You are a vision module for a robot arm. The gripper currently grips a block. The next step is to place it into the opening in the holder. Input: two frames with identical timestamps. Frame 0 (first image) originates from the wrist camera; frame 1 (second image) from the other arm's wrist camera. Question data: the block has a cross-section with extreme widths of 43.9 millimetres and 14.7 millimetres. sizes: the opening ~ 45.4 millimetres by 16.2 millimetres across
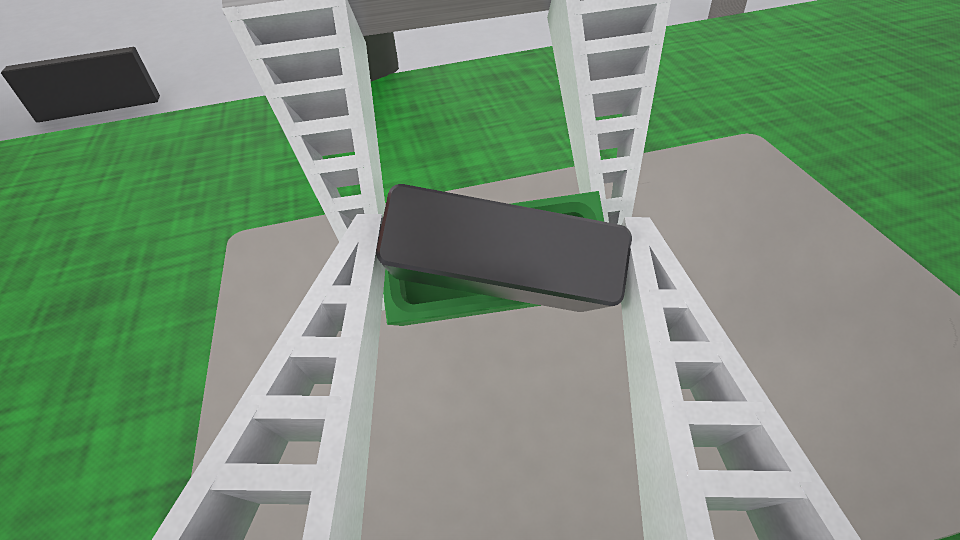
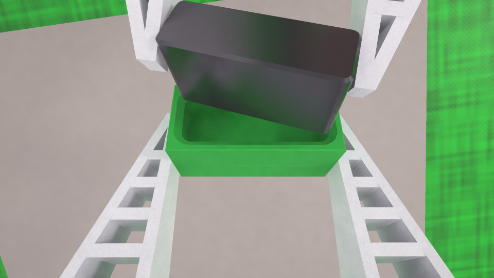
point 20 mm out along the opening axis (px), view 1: [497, 241]
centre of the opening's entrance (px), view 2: [255, 115]
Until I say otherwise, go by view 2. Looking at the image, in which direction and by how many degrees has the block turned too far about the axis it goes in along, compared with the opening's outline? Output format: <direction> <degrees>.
clockwise 18
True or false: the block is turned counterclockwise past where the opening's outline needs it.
False
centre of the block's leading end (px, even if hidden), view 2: [257, 96]
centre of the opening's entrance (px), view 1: [494, 256]
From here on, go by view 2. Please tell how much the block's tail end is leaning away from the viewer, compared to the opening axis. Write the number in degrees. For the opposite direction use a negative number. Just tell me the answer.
0
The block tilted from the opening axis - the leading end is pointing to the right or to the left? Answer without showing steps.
right
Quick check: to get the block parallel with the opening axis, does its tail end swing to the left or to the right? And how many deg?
right, 4°
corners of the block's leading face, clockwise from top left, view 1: [403, 215], [594, 250], [585, 310], [391, 275]
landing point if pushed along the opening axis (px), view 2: [256, 109]
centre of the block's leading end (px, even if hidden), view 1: [494, 262]
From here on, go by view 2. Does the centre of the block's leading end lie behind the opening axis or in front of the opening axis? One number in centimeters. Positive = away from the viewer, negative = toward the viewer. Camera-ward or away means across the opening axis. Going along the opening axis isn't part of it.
0.23
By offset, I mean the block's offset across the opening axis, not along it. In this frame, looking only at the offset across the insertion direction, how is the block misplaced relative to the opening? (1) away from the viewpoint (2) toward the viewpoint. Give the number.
1
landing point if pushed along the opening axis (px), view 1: [493, 266]
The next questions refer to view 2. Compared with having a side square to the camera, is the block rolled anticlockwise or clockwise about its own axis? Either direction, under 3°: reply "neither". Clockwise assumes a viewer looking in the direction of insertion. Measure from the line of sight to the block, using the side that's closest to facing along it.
clockwise
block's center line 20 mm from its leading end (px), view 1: [504, 247]
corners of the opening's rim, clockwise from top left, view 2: [184, 93], [324, 94], [331, 138], [179, 138]
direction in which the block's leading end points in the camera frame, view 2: [0.06, 0.44, 0.89]
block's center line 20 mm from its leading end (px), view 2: [255, 45]
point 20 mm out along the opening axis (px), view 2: [258, 72]
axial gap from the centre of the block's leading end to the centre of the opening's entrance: 0.66 cm
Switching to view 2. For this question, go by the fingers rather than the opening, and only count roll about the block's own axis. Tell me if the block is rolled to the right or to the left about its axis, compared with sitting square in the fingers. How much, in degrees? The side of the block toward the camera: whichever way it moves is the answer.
left, 9°
